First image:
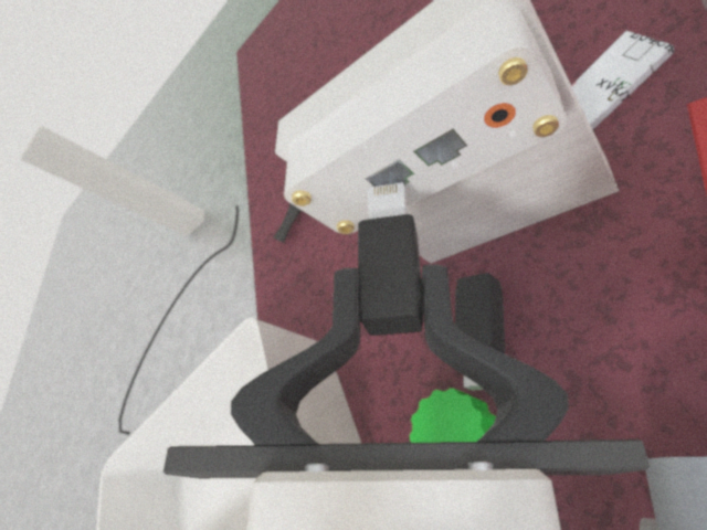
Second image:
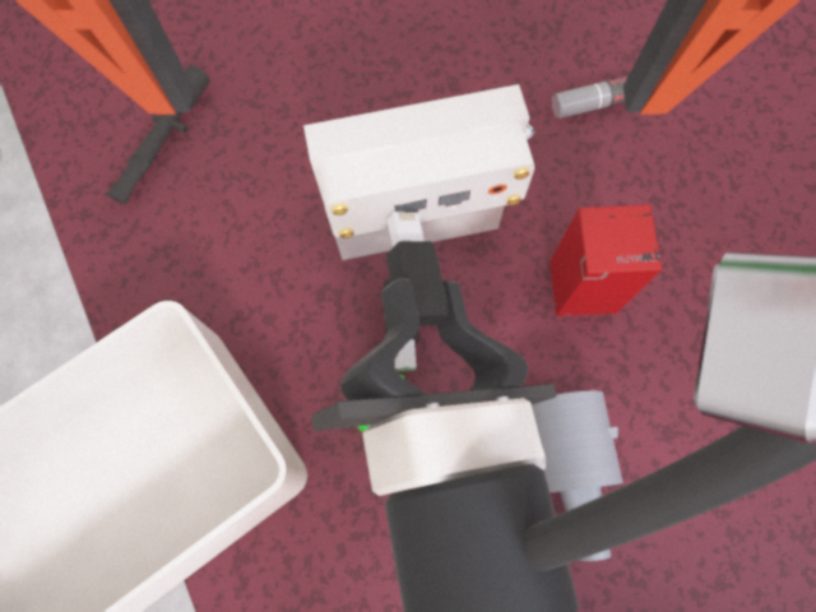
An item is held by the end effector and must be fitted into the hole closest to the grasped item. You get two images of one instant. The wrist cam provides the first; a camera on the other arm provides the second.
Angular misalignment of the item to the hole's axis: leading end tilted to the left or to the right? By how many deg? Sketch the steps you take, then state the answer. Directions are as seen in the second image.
Leading end at (402, 215)
30 mm back along its center line: (416, 281)
If it were straight, that would be at (417, 280)
The difference has a component of 0.9 px to the left
At about 2.44 px/mm, that's 0.9 / 2.44 = 0.4 mm
Its back end leans asin(0.4 / 30) = 1° that way, so its leading end points to the right
Answer: 1° right
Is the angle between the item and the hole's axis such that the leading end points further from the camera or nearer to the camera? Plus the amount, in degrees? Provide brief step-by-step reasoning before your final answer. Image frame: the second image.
If it were straight, the item would be seen about 64° from end-on
It's seen about 64° from end-on
Its back end leans 64 - 64 = 0°
Answer: 0°
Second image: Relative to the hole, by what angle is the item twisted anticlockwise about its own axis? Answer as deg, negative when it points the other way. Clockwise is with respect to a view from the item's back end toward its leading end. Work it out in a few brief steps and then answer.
Across its leading end, its midline runs from (390, 215) to (414, 216)
Matched to the hole, that would run from (389, 218) to (415, 213)
So it's rolled about 27° clockwise
Answer: -27
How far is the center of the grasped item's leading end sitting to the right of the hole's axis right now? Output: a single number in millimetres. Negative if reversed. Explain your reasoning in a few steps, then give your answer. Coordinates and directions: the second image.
Leading end at (402, 215), hole at (410, 206)
Gap along the axis ≈ 1.6 mm
Pushed straight in, it lands at (401, 212)
Its miss has a component of 10.1 px to the left
Scale that way ≈ 2.37 px/mm
Offset = 10.1 / 2.37 = 4.3 mm
Answer: -4.3
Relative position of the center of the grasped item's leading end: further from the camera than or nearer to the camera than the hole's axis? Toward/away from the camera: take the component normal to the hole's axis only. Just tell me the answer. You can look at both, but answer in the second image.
further
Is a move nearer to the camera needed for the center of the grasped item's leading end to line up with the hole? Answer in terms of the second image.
yes
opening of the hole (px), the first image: (389, 176)
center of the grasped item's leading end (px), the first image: (387, 191)
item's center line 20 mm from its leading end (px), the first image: (389, 242)
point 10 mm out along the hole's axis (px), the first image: (390, 200)
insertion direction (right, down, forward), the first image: [-0.01, -0.87, 0.48]
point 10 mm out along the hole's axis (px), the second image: (415, 227)
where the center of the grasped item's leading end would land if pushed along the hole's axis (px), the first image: (386, 187)
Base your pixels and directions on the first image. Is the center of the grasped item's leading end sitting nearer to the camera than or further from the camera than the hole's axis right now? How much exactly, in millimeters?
5.4 mm further
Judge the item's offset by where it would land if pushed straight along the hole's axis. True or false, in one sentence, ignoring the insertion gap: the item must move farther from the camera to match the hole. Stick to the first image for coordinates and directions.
False, it must not move farther from the camera.
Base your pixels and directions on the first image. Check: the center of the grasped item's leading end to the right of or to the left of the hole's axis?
left
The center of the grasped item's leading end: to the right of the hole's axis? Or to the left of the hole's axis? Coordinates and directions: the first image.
left
